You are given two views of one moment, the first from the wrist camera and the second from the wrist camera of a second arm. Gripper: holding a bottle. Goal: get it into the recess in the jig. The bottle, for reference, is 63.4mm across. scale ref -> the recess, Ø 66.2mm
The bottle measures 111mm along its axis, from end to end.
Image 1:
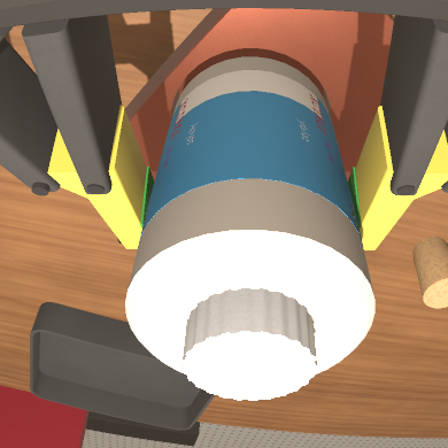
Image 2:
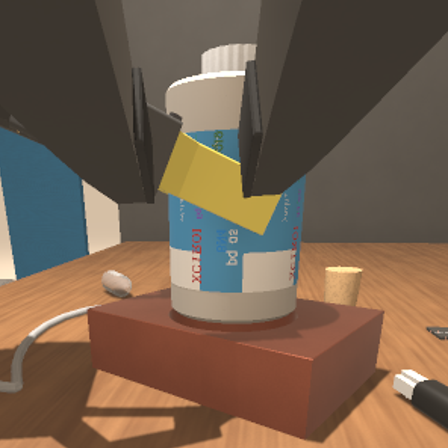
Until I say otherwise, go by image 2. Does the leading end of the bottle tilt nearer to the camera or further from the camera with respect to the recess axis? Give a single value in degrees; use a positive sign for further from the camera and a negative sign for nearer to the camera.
0
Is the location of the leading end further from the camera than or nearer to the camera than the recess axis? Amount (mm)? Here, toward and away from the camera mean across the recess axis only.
0.0 mm
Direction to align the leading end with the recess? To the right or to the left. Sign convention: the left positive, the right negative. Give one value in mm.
0.2
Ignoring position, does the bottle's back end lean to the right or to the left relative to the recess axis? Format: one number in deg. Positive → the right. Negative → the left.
0
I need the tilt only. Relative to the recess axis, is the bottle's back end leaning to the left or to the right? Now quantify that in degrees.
0°
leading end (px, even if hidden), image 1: (251, 127)
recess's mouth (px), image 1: (251, 123)
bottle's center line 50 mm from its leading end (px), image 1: (250, 205)
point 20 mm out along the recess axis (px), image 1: (251, 149)
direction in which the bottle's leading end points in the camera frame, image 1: [0.02, -0.69, 0.72]
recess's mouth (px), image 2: (232, 313)
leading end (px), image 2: (232, 307)
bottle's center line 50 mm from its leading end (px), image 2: (235, 205)
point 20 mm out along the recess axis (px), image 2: (233, 274)
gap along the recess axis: 3.0 mm
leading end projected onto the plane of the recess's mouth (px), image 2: (232, 313)
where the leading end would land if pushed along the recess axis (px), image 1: (251, 123)
